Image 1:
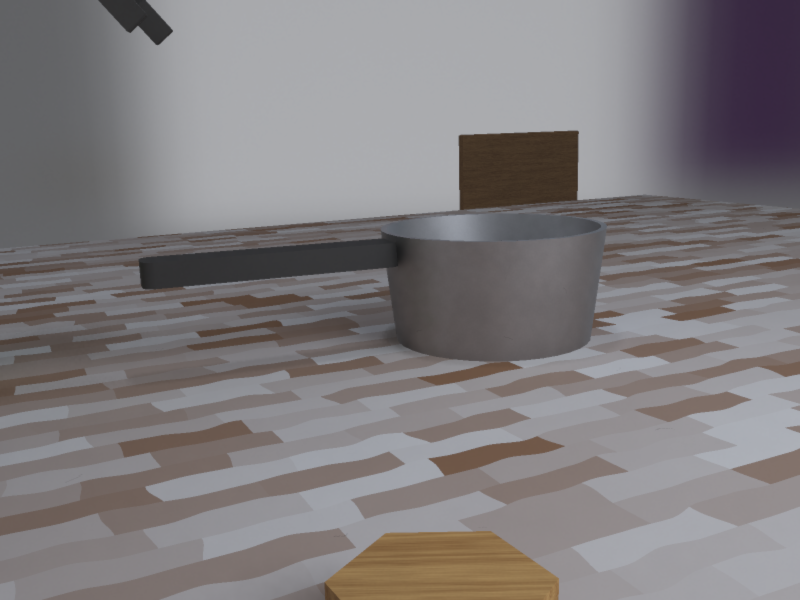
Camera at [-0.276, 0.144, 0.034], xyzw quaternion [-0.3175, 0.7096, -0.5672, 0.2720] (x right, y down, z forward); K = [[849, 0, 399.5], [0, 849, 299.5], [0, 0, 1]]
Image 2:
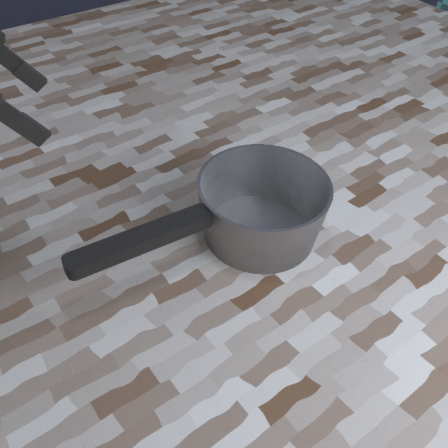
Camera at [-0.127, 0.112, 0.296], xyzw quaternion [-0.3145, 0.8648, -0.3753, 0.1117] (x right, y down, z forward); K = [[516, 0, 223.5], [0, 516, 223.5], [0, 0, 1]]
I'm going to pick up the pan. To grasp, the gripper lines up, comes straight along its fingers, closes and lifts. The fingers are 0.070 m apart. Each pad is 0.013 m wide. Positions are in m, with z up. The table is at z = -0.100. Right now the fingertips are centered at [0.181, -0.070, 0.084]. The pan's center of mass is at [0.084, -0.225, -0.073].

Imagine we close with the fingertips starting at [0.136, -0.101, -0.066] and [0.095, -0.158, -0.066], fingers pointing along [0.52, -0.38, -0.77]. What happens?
A finger hits the pan on the way in.
